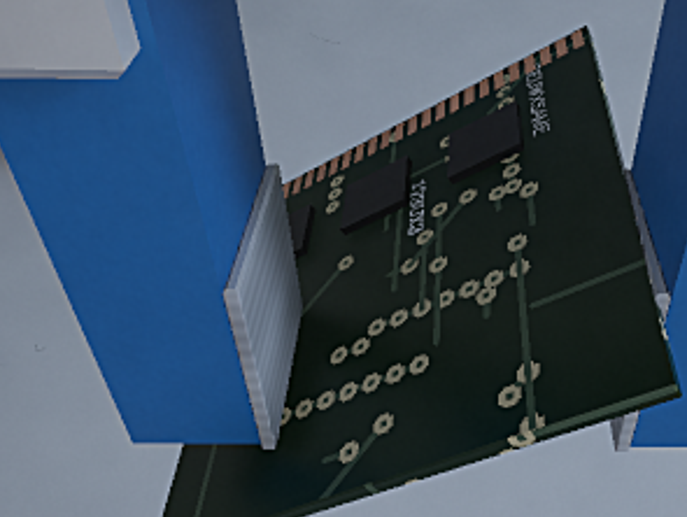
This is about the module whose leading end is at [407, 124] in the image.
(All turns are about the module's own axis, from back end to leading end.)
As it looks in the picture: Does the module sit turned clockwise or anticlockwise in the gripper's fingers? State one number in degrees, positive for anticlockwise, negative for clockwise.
31

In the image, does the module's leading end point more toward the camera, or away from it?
Away
